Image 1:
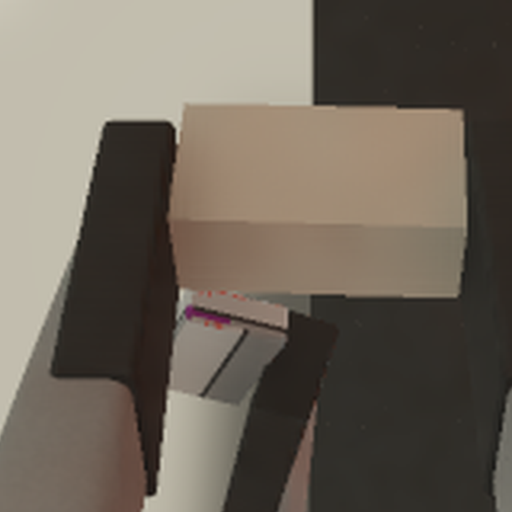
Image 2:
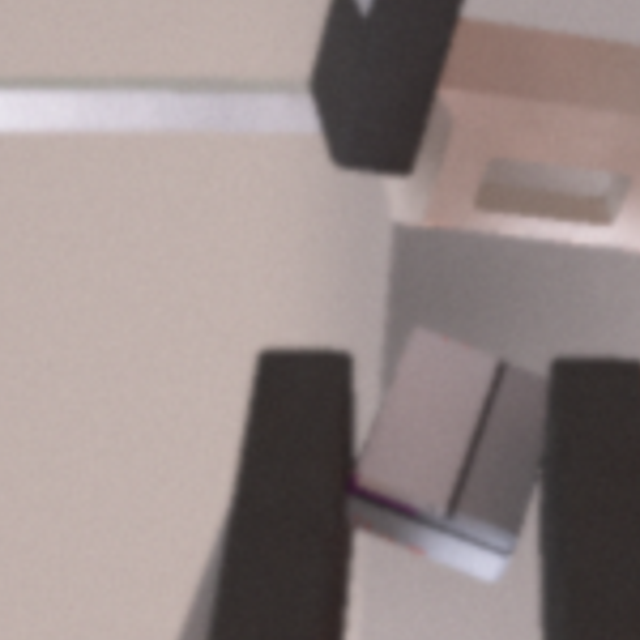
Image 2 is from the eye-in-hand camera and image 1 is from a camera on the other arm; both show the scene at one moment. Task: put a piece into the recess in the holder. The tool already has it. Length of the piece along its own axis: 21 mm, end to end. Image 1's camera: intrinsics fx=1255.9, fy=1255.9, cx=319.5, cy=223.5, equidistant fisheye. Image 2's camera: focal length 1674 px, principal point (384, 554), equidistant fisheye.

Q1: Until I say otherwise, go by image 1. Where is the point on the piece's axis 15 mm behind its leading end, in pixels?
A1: (206, 360)
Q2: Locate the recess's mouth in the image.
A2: (306, 241)
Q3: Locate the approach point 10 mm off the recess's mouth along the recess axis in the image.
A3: (307, 287)
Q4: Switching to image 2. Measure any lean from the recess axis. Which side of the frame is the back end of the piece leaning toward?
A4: Left
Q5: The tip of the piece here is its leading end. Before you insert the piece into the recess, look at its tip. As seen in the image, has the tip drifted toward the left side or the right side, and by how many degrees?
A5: The right side, 20 degrees
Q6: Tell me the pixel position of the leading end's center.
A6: (481, 375)
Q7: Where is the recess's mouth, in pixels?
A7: (553, 192)
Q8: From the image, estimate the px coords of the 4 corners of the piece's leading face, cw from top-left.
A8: (419, 327), (559, 383), (541, 421), (404, 367)
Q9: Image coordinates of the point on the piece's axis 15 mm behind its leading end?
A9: (442, 483)
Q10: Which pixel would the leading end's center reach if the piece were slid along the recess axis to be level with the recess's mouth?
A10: (446, 215)
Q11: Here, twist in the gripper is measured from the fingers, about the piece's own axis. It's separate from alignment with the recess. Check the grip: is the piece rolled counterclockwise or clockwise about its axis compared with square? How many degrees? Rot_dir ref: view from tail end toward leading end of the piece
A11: 15 degrees clockwise
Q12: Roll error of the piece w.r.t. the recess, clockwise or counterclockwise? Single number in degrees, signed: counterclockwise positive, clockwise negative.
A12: -1
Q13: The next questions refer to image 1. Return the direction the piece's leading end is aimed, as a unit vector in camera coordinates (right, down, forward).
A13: [0.38, -0.55, -0.74]
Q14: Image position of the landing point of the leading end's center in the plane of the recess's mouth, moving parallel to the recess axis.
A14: (228, 210)
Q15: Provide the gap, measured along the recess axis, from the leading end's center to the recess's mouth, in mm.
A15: 23.0
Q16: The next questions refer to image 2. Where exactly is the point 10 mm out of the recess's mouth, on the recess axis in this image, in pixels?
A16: (571, 257)
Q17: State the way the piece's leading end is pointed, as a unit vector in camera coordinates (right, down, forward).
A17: [0.27, -0.71, 0.65]
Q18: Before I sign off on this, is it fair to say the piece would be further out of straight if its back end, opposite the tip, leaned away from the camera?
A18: No
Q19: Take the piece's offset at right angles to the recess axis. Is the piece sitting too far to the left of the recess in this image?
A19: Yes
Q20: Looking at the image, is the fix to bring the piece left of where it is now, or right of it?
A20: The fix is to bring it right.
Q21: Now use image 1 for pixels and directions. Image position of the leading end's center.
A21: (239, 311)
